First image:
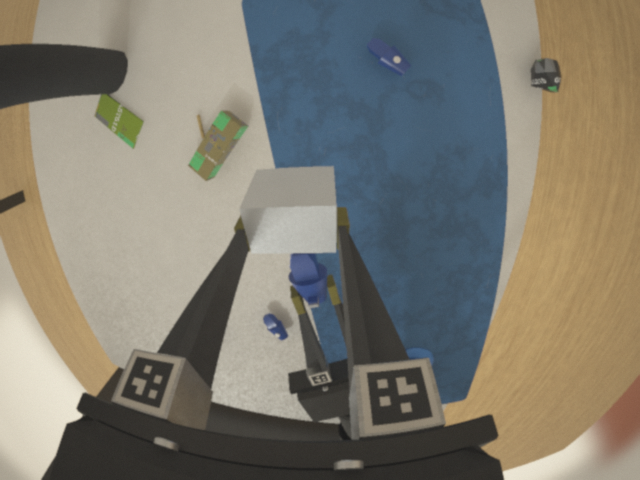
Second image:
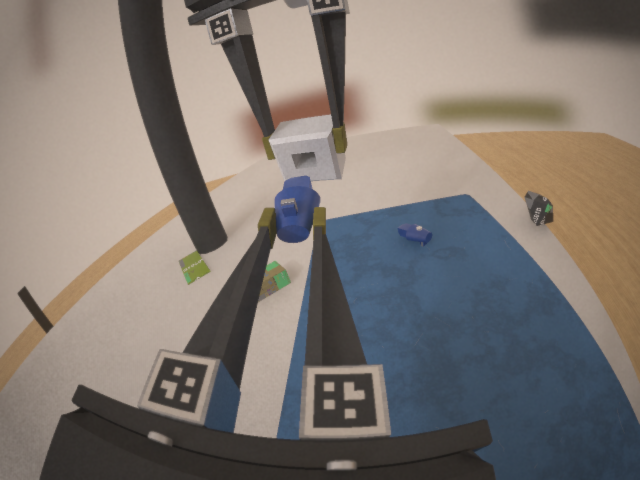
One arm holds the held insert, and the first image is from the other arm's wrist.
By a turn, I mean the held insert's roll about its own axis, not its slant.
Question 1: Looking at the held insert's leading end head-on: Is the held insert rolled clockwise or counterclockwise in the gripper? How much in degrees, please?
clockwise, 9 degrees
